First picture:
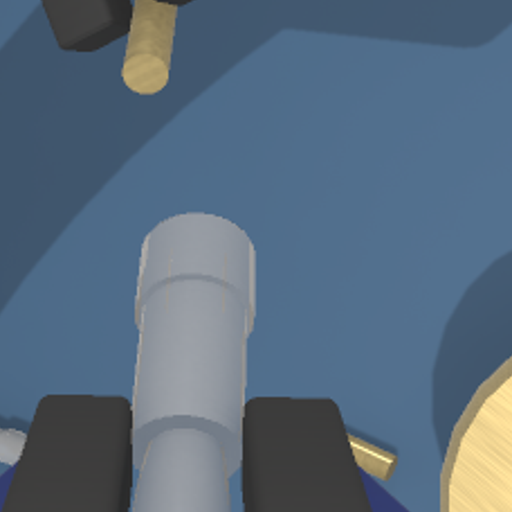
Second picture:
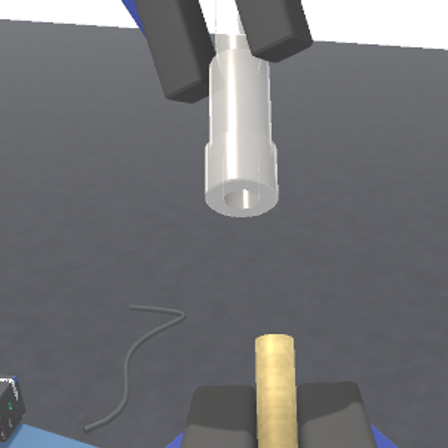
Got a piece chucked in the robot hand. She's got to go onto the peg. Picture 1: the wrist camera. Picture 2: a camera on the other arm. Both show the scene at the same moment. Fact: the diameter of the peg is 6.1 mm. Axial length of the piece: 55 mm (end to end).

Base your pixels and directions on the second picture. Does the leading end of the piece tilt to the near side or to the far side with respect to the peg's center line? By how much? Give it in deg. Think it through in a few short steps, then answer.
Leading end at (241, 199)
30 mm back along its center line: (239, 64)
If it were straight, that would be at (239, 62)
The difference has a component of 2.2 px to the far side
At about 3.49 px/mm, that's 2.2 / 3.49 = 0.6 mm
Its rear end leans asin(0.6 / 30) = 1° that way, so its leading end points to the near side
Answer: Near side, 1 deg

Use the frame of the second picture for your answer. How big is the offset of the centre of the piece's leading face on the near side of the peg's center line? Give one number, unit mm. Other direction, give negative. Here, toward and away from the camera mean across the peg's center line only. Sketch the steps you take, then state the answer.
The second picture: leading end at (241, 199), peg at (274, 340)
The first picture: leading end at (198, 255), peg at (145, 74)
Let g be the gap along the axis, d the offset away from the second picture's camera, and s the offset to the right in the second picture
s ≈ -4.9 mm
In the second picture it looks 25.7 mm out along the axis: 0.94 g - 0.33 d - 0.01 s = 25.7
In the first picture it looks 19.2 mm out along the axis: 0.54 g + 0.64 d + 0.55 s = 19.2
Solving: g = 30.3 mm, d = 8.6 mm
Answer: -8.6

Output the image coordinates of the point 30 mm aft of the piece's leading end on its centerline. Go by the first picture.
(184, 461)

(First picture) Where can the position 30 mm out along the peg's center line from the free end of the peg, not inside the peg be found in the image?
(122, 219)

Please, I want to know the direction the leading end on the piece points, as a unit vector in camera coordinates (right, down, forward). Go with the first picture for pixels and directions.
[0.08, -0.73, 0.68]

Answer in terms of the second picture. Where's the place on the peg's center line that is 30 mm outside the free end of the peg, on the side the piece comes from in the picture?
(269, 174)

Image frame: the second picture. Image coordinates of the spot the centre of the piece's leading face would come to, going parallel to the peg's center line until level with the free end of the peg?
(244, 357)

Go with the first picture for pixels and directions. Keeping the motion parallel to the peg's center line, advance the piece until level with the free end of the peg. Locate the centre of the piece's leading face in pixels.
(210, 106)
